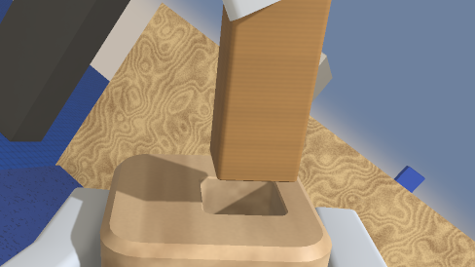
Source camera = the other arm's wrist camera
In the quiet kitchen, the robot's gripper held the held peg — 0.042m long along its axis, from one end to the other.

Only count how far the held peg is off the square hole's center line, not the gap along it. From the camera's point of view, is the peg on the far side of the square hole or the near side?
The near side
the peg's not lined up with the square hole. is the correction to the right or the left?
to the left
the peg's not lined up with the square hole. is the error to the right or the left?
to the right
